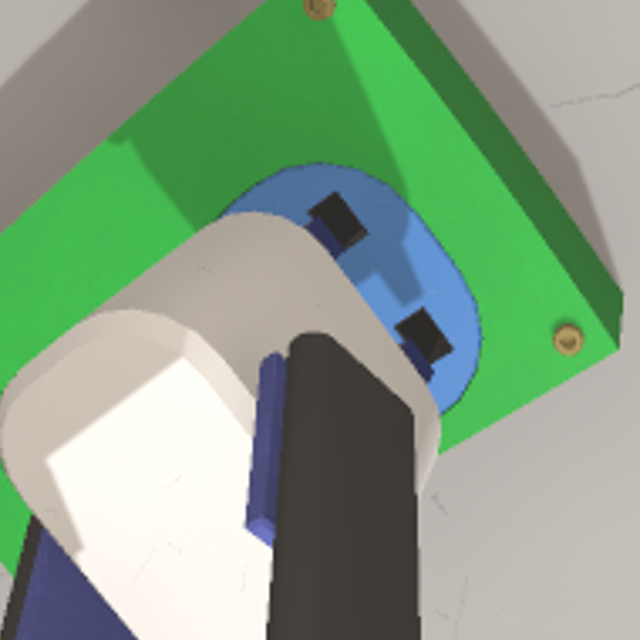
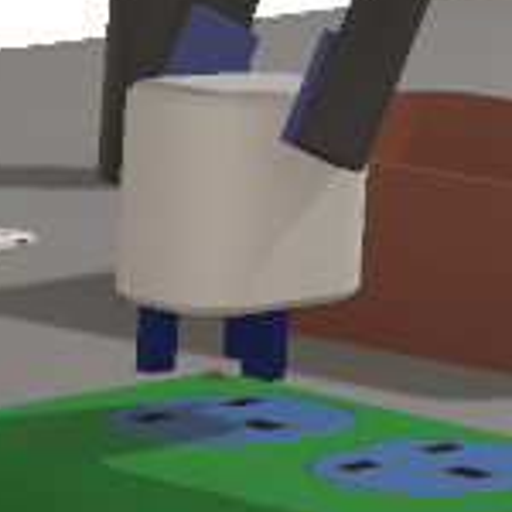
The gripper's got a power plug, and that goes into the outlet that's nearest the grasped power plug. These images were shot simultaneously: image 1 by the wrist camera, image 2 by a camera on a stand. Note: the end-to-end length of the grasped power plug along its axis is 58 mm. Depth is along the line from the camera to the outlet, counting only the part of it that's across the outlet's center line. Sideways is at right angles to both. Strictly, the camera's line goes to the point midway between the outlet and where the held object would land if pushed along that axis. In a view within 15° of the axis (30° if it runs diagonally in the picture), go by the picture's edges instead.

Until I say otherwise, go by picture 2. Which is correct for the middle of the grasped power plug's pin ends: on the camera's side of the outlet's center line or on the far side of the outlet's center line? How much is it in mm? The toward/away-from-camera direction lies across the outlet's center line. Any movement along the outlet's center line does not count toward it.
0.0 mm
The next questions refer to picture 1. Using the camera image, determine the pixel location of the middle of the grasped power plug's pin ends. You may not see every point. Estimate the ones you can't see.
(318, 333)
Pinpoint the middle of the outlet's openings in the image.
(334, 312)
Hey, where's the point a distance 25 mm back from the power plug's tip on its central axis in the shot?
(266, 399)
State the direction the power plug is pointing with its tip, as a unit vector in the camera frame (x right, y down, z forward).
[0.38, -0.42, 0.82]
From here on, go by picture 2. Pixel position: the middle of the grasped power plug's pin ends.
(234, 372)
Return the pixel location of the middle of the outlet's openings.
(231, 417)
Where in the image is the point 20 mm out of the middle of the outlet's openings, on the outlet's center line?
(237, 318)
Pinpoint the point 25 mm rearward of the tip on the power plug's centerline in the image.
(242, 248)
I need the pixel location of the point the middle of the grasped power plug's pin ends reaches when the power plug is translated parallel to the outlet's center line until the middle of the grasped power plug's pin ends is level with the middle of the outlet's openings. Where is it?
(231, 417)
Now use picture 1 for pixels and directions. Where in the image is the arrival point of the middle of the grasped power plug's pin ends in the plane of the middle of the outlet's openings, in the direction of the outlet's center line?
(334, 312)
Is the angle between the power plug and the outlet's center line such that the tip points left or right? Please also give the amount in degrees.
0 deg
